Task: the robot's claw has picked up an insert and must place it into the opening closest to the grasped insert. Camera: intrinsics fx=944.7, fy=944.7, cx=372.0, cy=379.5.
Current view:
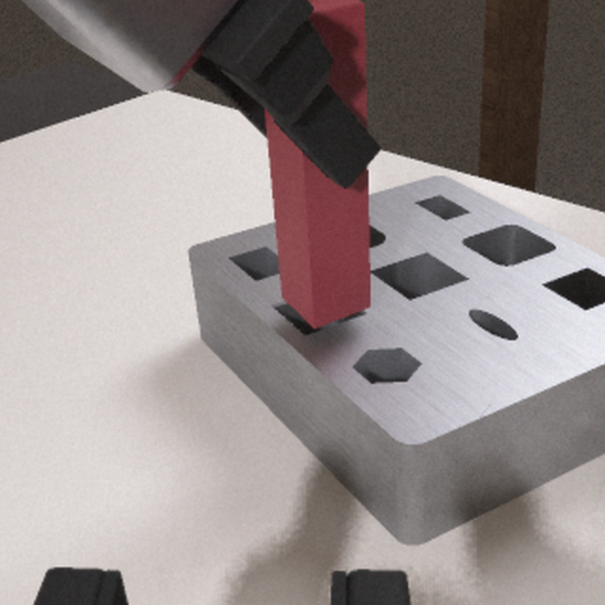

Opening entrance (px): (318, 309)
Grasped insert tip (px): (326, 303)
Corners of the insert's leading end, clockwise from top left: (284, 298), (336, 279), (368, 307), (315, 328)
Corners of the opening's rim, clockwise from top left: (273, 305), (329, 287), (364, 313), (306, 334)
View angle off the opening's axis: 60 degrees
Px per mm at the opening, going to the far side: 1.5
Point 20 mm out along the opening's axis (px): (314, 254)
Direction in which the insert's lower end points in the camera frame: [0.02, 0.77, 0.64]
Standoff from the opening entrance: 5.8 mm
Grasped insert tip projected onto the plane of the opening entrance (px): (327, 319)

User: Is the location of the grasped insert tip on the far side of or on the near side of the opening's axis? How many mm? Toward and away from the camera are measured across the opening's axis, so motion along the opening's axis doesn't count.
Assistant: Near side, 6.4 mm

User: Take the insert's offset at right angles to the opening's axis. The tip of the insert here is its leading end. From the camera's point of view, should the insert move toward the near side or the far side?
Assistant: Toward the far side.

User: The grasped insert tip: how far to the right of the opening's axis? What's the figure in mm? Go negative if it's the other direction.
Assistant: +2.6

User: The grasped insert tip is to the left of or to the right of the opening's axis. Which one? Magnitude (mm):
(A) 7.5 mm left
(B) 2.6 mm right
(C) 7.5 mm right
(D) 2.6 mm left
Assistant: B

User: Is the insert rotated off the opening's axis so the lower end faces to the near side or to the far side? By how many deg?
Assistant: Far side, 5 degrees

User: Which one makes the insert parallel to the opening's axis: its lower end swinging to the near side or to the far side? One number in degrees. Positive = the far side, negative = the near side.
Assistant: -5

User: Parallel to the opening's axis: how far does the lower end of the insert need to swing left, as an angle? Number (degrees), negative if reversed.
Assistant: 0
